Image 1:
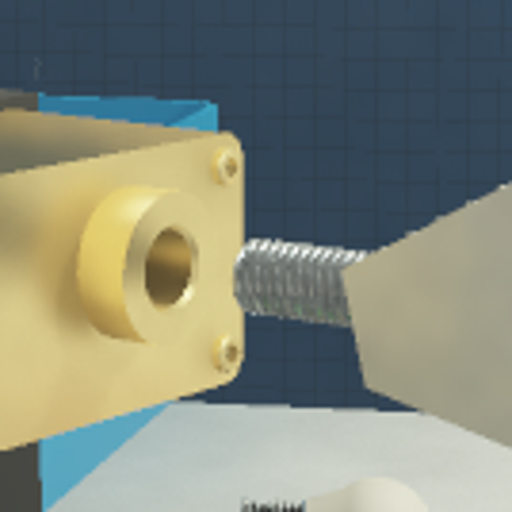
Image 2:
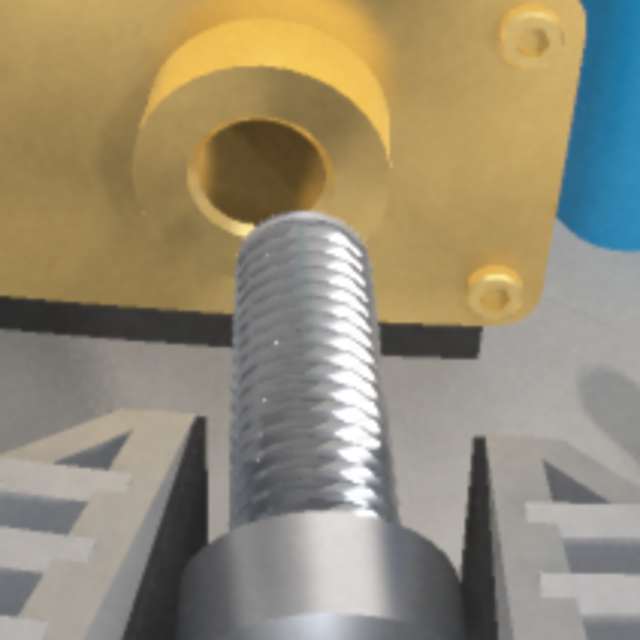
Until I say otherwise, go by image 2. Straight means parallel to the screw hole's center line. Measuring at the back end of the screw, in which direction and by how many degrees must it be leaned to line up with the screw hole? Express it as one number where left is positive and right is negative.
+4°
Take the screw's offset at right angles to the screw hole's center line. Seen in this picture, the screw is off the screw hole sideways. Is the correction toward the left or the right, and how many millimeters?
Toward the left, 4.5 mm
